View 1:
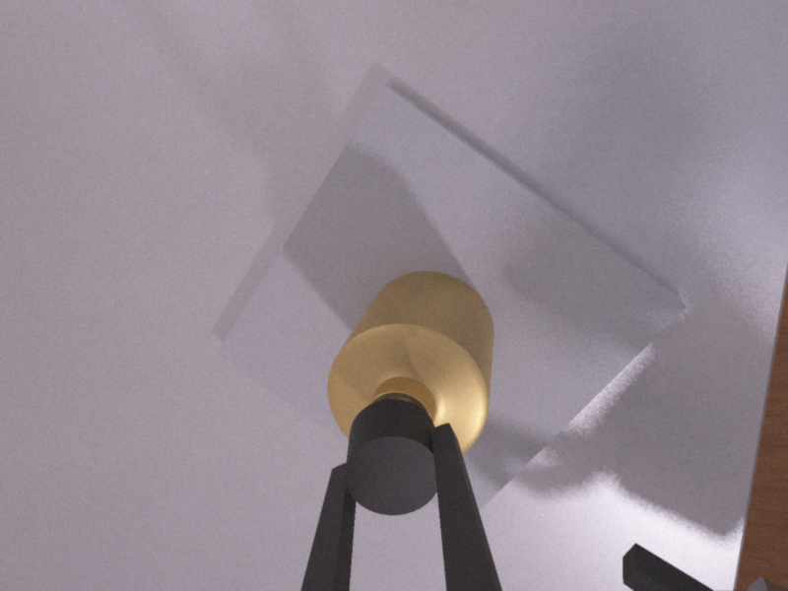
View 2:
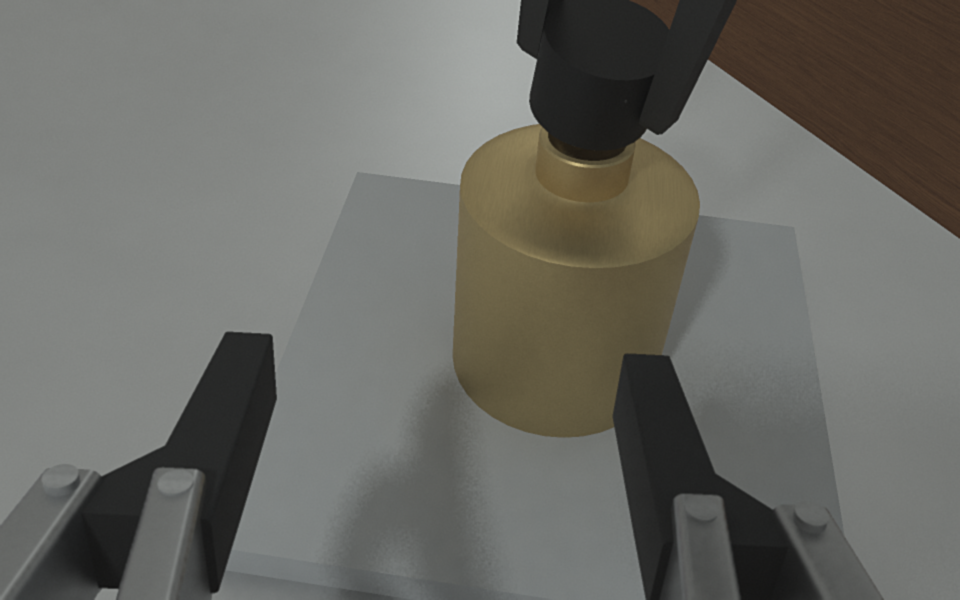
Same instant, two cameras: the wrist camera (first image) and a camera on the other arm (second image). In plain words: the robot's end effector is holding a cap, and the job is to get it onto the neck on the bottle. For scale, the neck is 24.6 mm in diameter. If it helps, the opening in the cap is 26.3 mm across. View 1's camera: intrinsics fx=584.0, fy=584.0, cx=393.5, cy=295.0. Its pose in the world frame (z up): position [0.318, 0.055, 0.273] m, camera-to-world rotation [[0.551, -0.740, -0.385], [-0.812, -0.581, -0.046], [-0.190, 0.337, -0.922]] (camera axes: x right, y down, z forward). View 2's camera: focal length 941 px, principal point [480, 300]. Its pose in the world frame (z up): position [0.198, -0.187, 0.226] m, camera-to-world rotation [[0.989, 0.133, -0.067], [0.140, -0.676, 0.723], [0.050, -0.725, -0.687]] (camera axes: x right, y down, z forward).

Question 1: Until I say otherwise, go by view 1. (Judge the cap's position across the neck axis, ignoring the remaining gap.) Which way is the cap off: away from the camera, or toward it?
away
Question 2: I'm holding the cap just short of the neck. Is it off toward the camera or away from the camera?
It's off away from the camera.
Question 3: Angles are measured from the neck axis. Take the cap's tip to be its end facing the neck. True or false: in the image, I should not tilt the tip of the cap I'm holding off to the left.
True
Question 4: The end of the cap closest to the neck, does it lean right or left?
It leans left.
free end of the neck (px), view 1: [398, 421]
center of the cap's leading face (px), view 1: [392, 436]
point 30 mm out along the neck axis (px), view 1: [381, 472]
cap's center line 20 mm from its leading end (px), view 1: [392, 473]
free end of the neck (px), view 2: [587, 137]
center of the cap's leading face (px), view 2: [589, 107]
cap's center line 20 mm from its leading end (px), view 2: [607, 42]
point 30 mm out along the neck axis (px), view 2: [604, 28]
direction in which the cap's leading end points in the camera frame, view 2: [-0.12, 0.59, 0.80]
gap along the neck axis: 9 mm
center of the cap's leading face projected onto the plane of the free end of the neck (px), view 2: [584, 137]
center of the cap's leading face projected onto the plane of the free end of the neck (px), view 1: [397, 422]
